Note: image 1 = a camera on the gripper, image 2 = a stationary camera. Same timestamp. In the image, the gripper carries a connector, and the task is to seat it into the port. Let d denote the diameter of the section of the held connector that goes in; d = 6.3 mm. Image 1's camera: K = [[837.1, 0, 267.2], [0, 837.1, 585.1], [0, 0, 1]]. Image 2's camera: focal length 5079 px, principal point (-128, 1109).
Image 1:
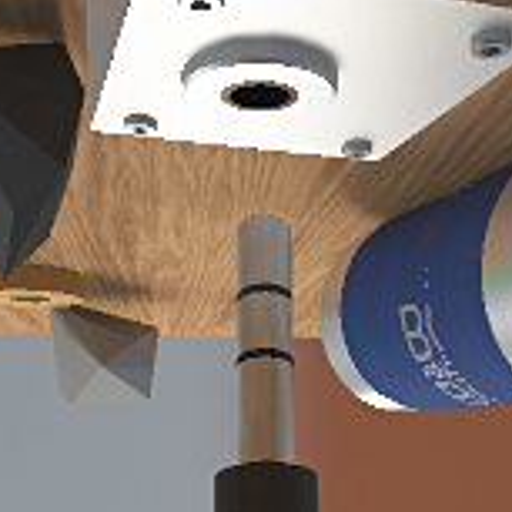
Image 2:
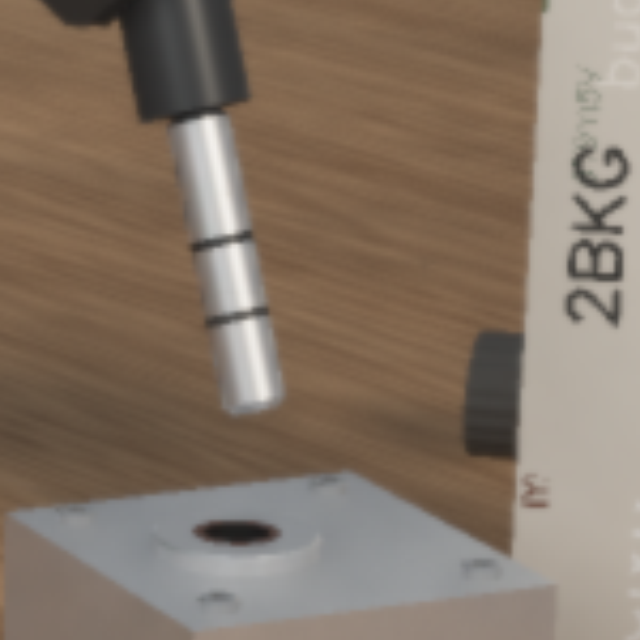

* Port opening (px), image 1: (259, 96)
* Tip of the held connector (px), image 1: (263, 224)
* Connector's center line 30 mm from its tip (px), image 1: (266, 478)
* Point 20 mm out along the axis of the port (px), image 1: (260, 287)
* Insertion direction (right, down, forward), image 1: [0.00, -0.98, -0.18]
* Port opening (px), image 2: (236, 532)
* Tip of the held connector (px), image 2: (256, 411)
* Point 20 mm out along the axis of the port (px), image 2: (243, 338)
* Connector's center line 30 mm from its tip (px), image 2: (195, 111)
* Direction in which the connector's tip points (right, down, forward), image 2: [0.21, 0.97, 0.13]
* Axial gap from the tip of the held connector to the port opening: 13 mm
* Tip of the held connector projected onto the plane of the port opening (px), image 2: (251, 535)
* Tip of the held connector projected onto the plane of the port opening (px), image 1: (263, 102)

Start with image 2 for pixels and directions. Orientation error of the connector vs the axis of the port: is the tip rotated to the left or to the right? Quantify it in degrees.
Right, 13°

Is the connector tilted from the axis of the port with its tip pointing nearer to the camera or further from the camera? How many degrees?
Nearer, 14°

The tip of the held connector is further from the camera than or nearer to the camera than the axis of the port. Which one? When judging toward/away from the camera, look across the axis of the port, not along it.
Nearer

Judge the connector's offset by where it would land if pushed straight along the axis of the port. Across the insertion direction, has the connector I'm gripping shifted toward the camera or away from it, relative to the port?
It has shifted toward the camera.

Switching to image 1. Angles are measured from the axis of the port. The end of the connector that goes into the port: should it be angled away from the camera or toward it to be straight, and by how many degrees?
Toward the camera, 20°
